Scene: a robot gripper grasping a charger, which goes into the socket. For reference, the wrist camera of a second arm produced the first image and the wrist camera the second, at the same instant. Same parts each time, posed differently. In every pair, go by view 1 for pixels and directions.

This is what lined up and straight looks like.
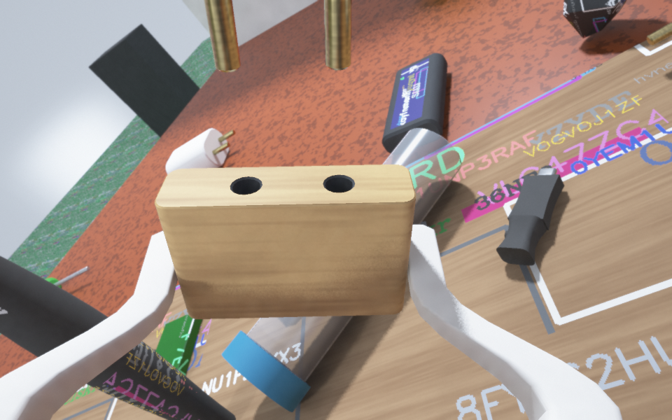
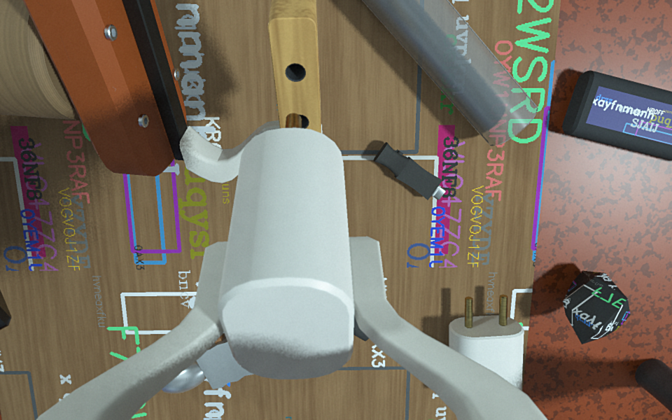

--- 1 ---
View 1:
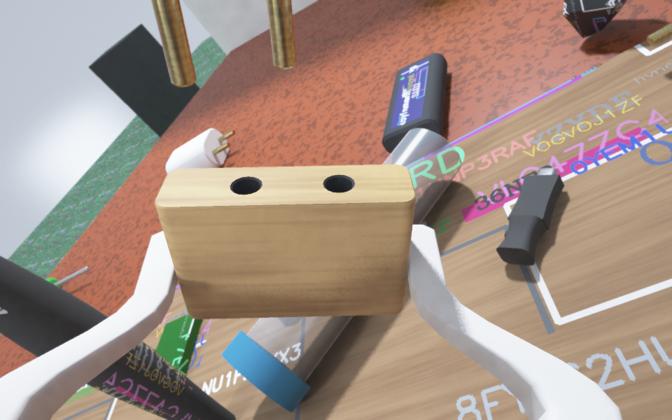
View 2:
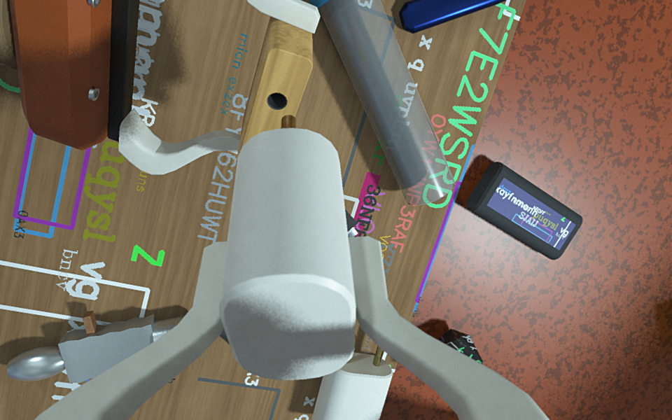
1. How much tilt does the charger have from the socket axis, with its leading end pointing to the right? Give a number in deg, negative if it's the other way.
+1
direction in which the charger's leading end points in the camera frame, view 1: [0.03, 0.80, 0.60]

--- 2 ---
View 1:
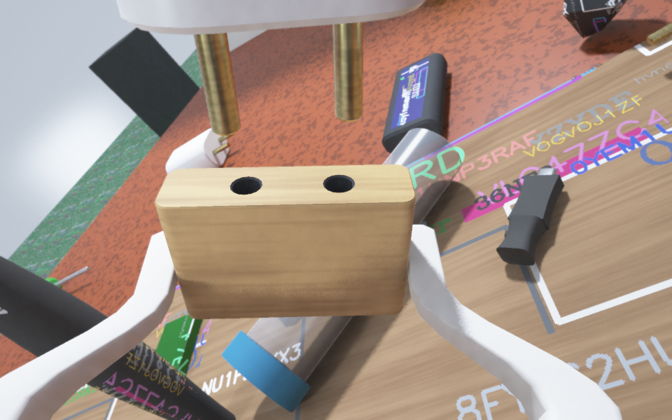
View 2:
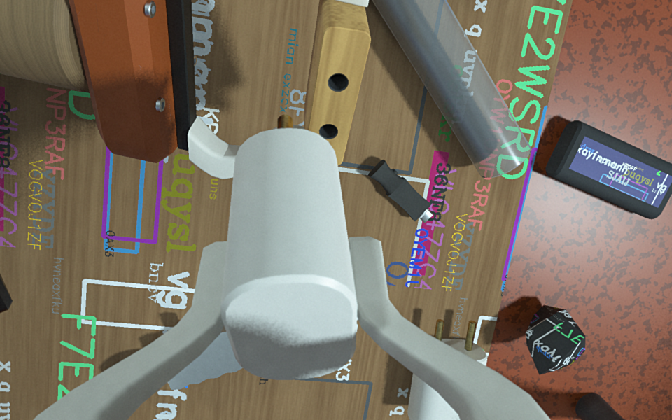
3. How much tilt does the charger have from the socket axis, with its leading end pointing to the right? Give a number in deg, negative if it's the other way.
+1
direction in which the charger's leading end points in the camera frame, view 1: [0.03, 0.82, 0.57]
